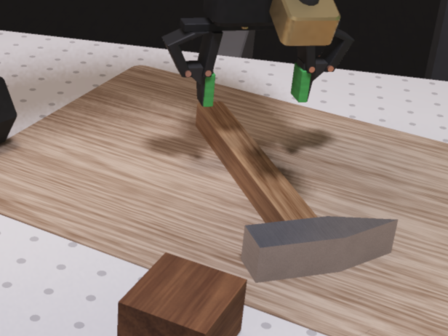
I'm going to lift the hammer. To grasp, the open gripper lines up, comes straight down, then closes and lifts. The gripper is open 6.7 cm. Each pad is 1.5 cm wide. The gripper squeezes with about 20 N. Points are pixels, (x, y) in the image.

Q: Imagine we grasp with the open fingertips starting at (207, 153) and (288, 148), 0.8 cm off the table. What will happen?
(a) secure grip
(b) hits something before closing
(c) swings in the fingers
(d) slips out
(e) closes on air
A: c
